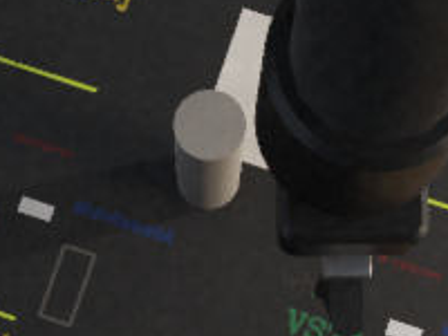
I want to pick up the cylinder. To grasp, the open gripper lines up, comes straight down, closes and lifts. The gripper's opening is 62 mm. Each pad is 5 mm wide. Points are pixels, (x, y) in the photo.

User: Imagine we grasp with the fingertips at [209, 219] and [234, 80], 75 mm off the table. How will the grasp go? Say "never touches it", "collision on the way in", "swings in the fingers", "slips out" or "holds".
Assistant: holds
